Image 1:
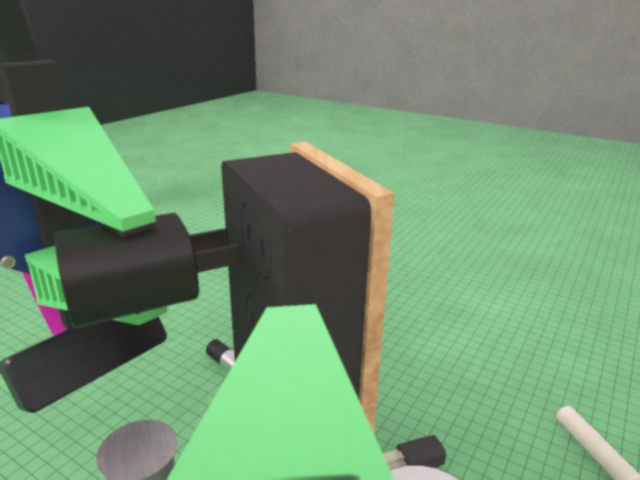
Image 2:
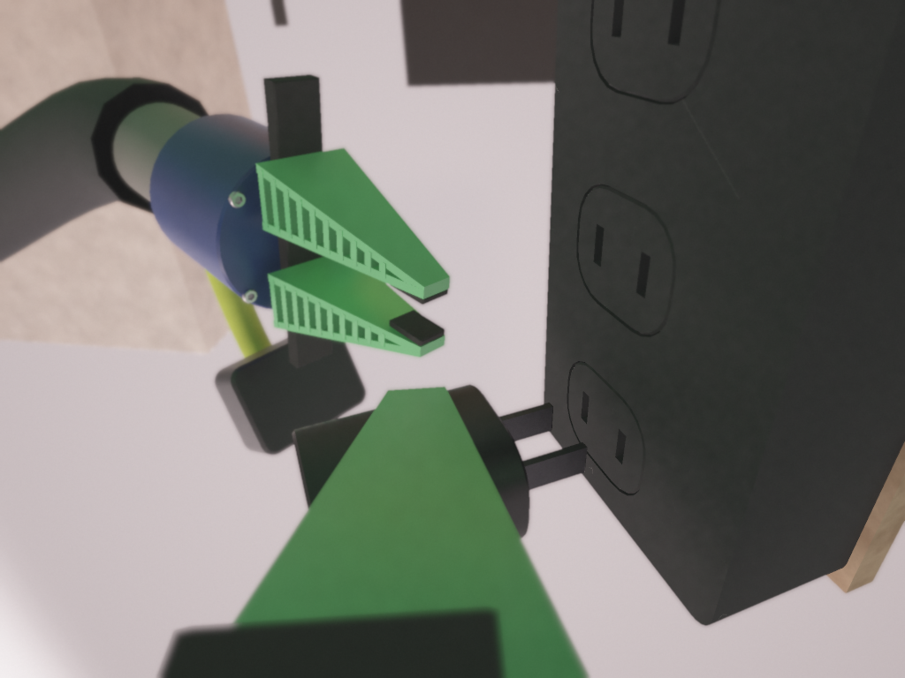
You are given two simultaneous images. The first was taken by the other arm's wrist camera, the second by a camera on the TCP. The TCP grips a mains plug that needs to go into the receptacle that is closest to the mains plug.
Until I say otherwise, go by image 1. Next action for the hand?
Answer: It's lined up and straight, so push it straight in.
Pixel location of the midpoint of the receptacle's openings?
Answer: (255, 240)
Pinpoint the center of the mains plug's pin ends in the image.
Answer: (233, 245)
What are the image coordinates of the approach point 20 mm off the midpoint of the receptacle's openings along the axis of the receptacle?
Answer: (194, 252)
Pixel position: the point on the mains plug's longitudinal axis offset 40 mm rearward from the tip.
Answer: (99, 272)
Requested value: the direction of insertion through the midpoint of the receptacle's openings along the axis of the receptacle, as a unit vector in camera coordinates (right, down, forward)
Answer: [0.89, -0.18, 0.41]
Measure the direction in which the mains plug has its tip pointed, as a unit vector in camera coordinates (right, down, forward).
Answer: [0.90, -0.19, 0.40]
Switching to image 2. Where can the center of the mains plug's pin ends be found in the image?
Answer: (567, 435)
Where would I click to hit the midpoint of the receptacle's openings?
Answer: (602, 426)
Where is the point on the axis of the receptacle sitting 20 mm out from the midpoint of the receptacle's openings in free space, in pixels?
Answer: (508, 454)
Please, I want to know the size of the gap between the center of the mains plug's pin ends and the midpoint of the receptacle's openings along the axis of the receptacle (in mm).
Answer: 7.4 mm
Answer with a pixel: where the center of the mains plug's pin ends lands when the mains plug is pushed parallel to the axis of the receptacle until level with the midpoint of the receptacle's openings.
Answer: (601, 425)
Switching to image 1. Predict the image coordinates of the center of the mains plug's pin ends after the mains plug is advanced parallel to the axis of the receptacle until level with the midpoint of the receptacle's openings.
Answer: (255, 240)
